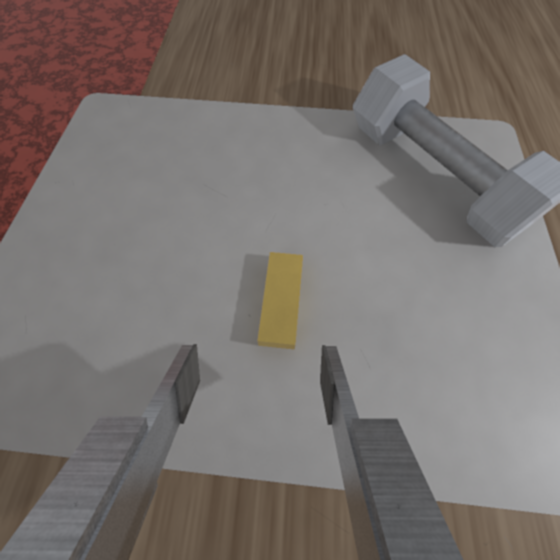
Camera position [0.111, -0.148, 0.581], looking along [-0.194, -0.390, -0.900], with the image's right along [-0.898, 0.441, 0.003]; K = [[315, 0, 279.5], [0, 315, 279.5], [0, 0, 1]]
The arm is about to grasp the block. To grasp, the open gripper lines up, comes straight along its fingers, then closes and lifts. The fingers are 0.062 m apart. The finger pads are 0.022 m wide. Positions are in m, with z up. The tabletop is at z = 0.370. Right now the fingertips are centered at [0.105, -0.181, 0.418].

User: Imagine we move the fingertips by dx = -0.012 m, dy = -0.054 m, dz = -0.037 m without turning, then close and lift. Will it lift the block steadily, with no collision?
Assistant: No
